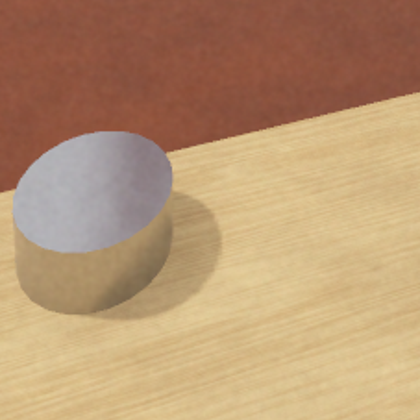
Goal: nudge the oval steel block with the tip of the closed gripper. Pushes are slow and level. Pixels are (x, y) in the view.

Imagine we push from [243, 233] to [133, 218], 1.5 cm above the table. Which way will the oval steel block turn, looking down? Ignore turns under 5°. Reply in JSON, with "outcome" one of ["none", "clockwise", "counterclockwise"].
{"outcome": "none"}
